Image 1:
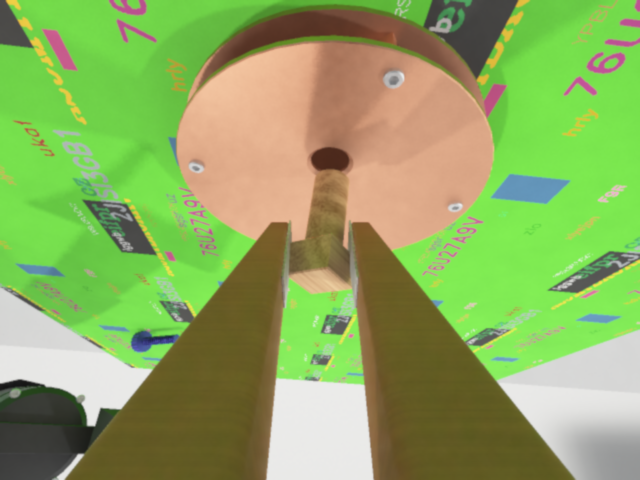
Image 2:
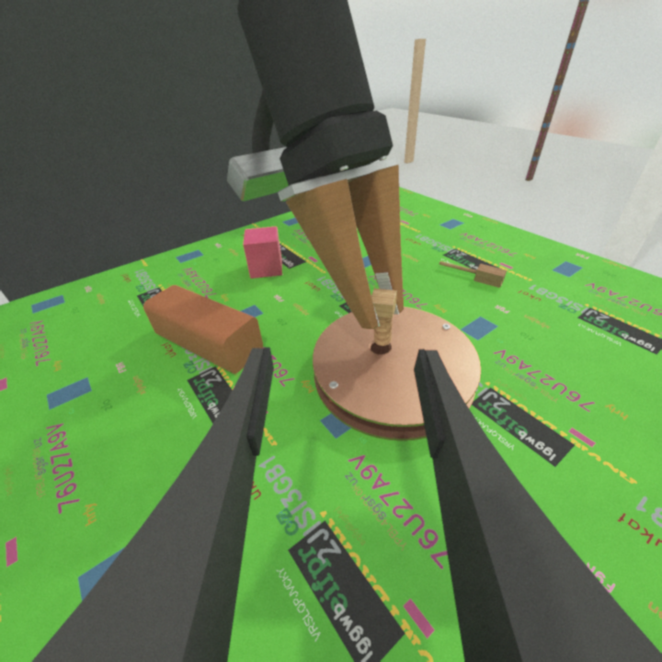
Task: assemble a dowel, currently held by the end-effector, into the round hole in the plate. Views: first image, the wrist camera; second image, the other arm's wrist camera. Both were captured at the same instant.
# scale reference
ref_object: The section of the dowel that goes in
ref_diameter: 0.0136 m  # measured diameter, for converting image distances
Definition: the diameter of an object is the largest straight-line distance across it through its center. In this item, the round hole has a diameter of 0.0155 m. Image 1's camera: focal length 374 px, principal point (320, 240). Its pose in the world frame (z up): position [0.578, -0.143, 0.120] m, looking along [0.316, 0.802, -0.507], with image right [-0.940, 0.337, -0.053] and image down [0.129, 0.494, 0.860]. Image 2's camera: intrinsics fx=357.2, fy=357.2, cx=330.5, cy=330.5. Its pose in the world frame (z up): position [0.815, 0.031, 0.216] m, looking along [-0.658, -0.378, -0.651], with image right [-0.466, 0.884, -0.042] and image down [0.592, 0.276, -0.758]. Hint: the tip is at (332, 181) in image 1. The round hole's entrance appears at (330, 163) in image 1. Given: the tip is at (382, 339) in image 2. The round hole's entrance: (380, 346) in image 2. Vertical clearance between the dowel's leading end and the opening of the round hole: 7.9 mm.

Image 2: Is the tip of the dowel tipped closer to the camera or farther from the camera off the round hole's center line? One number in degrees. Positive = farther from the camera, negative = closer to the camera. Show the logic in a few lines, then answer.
Tip at (382, 339)
30 mm back along its center line: (383, 310)
If it were straight, that would be at (384, 308)
The difference has a component of 1.3 px closer to the camera
At about 0.83 px/mm, that's 1.3 / 0.83 = 1.6 mm
Its rear end leans asin(1.6 / 30) = 3° that way, so its tip points farther from the camera
=> +3

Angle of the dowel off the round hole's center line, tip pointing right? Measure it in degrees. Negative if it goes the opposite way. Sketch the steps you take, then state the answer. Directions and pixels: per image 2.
Tip at (382, 339)
30 mm back along its center line: (383, 310)
If it were straight, that would be at (384, 308)
The difference has a component of 1.7 px left
At about 1.39 px/mm, that's 1.7 / 1.39 = 1.2 mm
Its rear end leans asin(1.2 / 30) = 2° that way, so its tip points right
=> +2

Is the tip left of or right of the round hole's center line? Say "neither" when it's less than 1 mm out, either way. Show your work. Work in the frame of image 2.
Tip at (382, 339), round hole at (380, 346)
Gap along the axis ≈ 7.9 mm
Pushed straight in, it lands at (382, 346)
Its miss has a component of 2.0 px right
Scale that way ≈ 1.27 px/mm
Offset = 2.0 / 1.27 = 1.6 mm
=> right
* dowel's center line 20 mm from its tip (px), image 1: (326, 224)
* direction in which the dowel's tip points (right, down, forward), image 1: [0.12, -0.86, 0.50]
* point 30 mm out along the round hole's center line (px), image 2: (382, 317)
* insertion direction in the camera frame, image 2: [0.04, 0.76, 0.65]
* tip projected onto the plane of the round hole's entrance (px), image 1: (332, 165)
